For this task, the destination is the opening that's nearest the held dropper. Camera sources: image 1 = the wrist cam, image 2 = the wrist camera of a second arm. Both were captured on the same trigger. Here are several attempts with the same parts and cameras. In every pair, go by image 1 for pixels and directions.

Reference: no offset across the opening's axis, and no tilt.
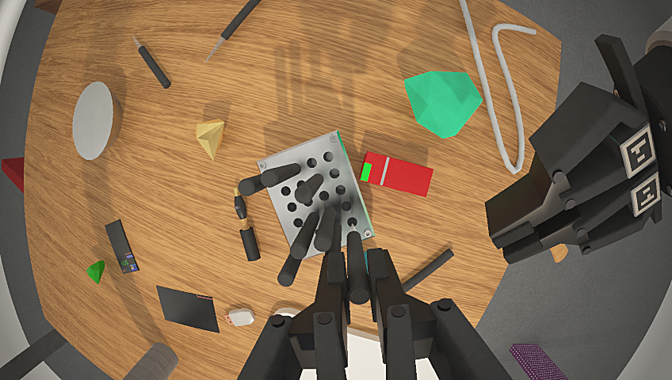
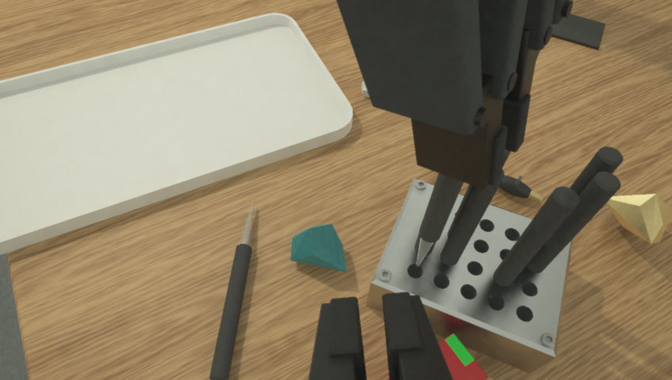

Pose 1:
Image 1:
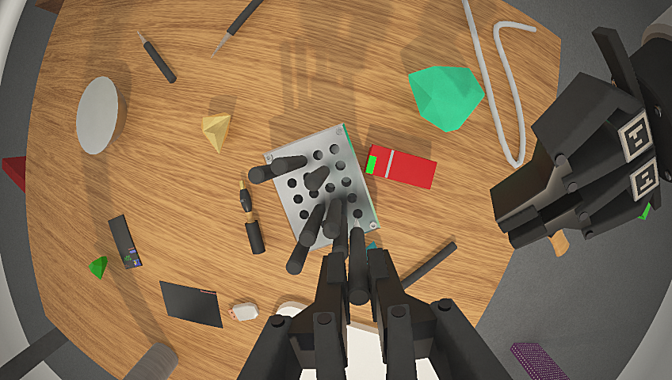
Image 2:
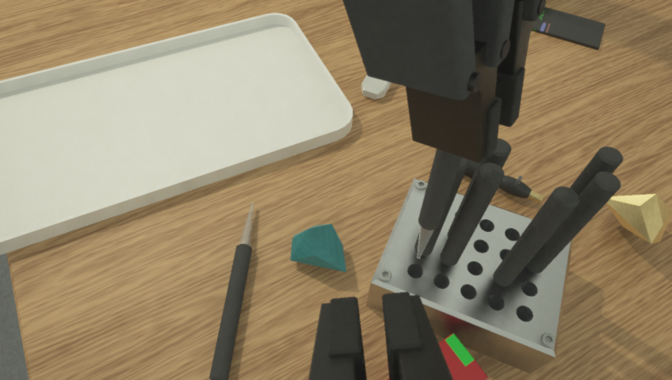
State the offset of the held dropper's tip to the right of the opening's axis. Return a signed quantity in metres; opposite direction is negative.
-0.002

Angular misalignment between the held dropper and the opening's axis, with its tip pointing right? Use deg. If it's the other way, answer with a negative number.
2

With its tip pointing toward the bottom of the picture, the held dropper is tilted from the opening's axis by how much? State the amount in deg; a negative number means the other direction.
-3
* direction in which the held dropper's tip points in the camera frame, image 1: [0.06, -0.19, 0.98]

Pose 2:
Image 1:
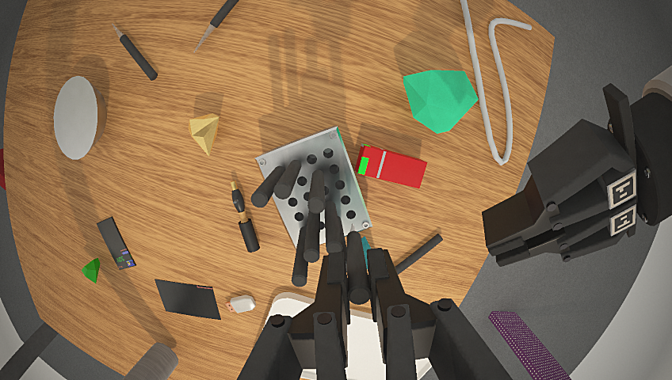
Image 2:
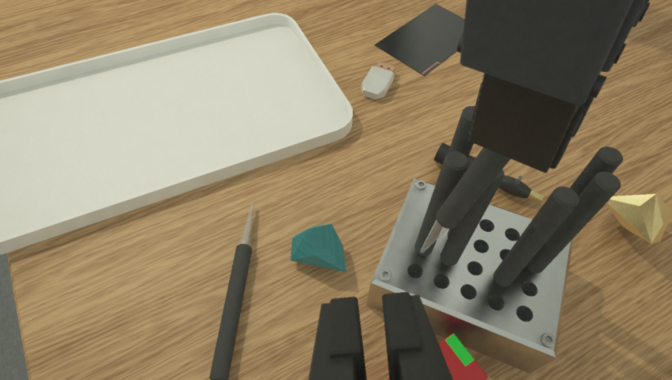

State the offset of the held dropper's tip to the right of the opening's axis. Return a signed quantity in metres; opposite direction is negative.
-0.001

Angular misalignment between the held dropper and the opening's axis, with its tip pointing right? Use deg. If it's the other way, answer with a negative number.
3

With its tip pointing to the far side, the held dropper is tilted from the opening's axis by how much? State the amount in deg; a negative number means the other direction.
8
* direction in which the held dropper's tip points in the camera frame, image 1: [0.03, -0.14, 0.99]

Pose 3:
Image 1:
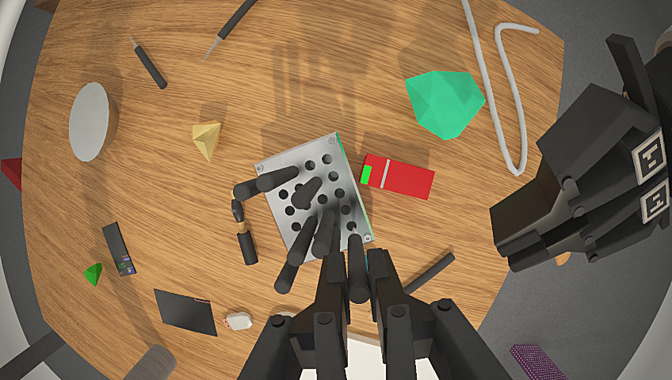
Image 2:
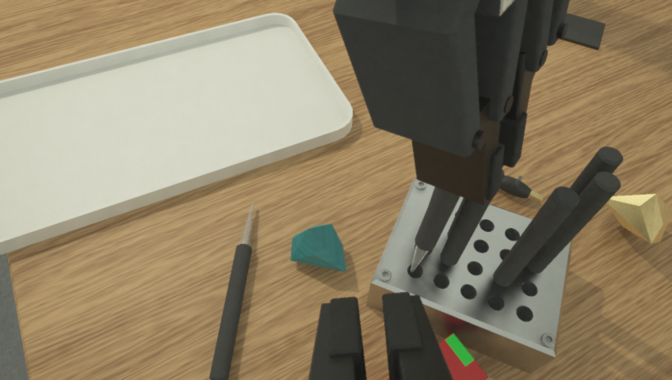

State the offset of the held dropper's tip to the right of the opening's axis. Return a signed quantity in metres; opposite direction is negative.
0.002

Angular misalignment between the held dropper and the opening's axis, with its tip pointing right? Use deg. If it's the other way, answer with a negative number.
0

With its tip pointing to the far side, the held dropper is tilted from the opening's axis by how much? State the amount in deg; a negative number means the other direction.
2
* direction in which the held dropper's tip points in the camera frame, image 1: [0.04, -0.11, 0.99]

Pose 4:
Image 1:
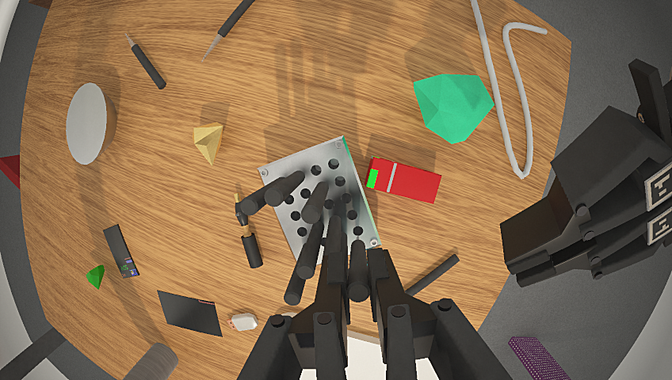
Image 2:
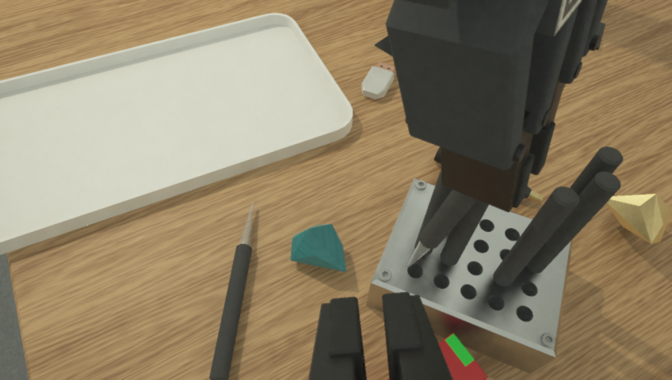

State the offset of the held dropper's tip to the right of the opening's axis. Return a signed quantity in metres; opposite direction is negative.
-0.001

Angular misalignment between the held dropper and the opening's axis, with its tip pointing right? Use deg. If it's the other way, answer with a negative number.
2

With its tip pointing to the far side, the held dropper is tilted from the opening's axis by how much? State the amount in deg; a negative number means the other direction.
9
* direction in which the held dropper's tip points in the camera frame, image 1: [0.08, -0.04, 1.00]

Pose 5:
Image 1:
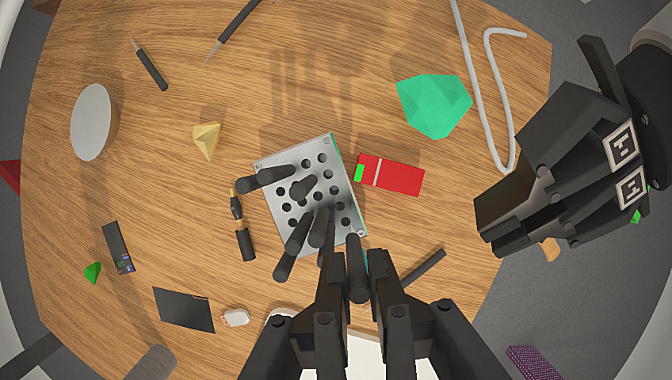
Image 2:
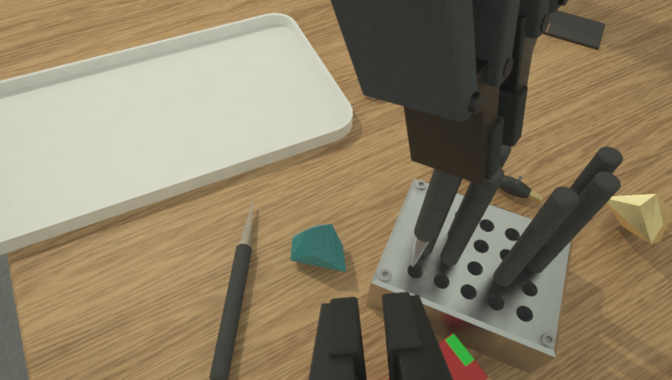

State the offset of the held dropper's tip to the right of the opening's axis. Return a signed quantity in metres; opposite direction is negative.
0.004

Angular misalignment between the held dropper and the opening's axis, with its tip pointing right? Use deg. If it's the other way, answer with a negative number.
1

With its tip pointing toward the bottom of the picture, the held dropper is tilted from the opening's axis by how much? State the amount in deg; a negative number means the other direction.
0
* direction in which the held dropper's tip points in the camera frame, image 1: [0.02, -0.13, 0.99]
